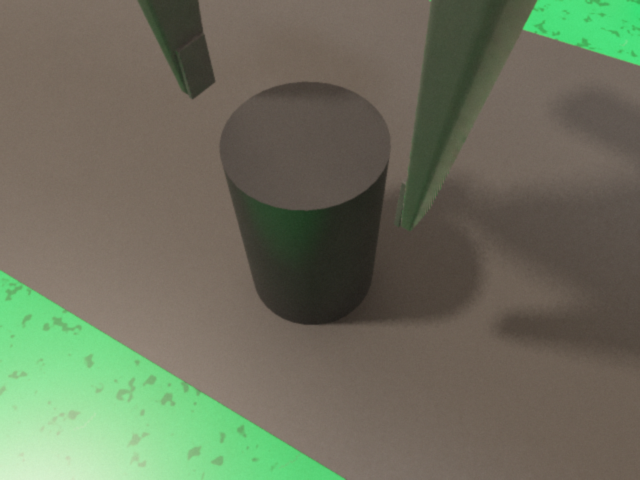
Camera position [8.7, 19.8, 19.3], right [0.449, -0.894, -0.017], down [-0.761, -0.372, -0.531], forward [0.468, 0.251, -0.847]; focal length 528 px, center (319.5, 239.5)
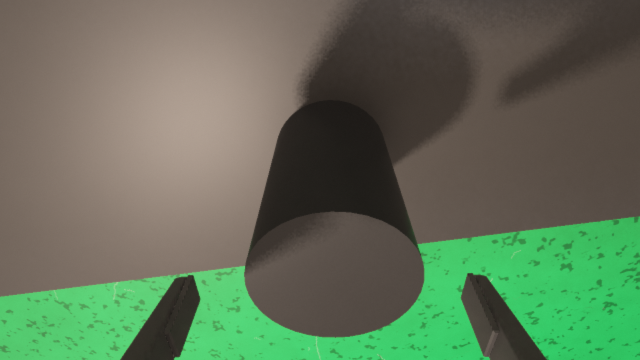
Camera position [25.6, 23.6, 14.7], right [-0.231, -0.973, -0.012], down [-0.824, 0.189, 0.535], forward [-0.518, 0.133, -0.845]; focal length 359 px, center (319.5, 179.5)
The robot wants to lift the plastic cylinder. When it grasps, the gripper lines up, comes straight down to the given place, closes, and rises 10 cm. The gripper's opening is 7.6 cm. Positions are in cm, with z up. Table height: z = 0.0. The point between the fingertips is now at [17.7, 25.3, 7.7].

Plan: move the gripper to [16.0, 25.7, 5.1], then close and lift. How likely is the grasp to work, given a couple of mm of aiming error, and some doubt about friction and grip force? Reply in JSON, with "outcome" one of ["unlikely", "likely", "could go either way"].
{"outcome": "could go either way"}

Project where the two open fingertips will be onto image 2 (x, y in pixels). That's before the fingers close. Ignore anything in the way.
[227, 266] and [431, 264]

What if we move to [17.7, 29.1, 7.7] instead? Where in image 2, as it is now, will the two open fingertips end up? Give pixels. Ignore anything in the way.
[80, 305] and [331, 304]

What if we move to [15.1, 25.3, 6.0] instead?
[240, 300] and [450, 298]
